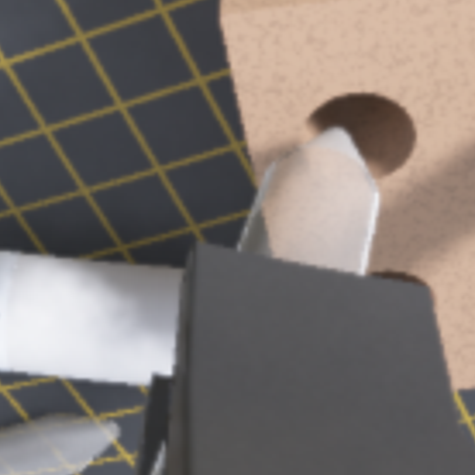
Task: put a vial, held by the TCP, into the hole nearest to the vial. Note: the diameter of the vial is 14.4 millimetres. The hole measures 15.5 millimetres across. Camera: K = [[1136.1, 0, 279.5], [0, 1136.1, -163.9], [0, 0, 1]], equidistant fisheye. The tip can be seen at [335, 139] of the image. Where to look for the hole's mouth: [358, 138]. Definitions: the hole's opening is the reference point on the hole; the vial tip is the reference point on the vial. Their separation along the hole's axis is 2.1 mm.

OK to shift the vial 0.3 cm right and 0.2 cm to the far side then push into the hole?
Not yet. Tilt the vial's tail end 10 degrees right and 5 degrees to the far side, pivoting on its tip. Then make that move, and guide it straight in.
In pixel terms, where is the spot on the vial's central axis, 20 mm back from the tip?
[310, 230]
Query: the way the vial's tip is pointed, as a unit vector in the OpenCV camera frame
[0.19, -0.30, 0.94]
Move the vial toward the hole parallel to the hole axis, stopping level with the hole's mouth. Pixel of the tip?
[335, 130]
